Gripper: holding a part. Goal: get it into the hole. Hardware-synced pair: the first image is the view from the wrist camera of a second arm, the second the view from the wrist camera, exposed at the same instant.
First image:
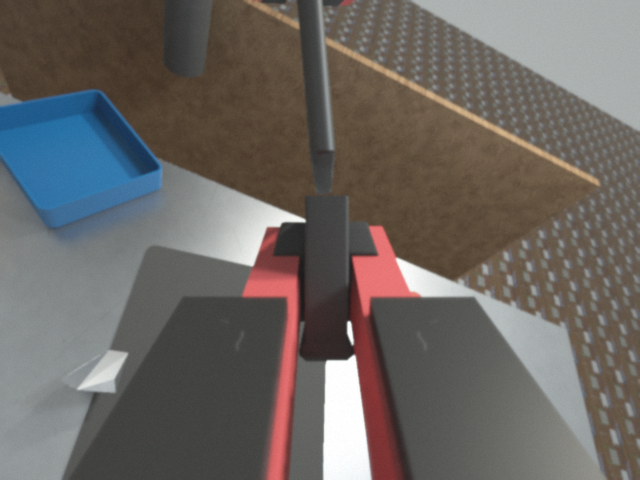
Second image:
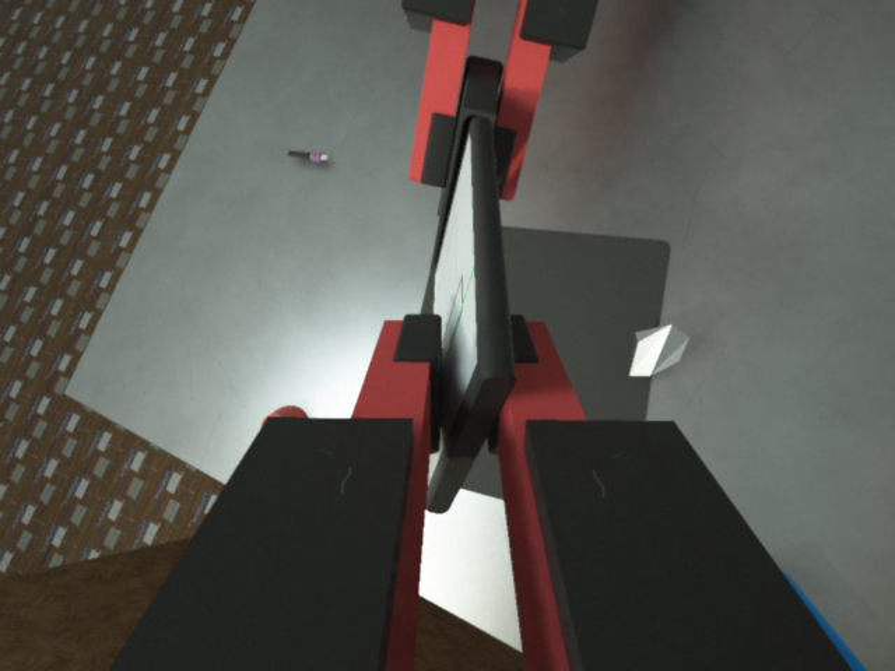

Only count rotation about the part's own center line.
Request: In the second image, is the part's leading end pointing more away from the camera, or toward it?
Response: Away

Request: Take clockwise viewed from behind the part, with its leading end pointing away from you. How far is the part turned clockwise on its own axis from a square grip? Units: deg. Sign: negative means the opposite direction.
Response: +11.5

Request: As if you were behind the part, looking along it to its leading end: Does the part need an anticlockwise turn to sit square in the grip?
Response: Yes

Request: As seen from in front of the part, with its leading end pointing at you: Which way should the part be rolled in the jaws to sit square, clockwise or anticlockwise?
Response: Clockwise

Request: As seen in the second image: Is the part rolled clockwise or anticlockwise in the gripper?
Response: Clockwise
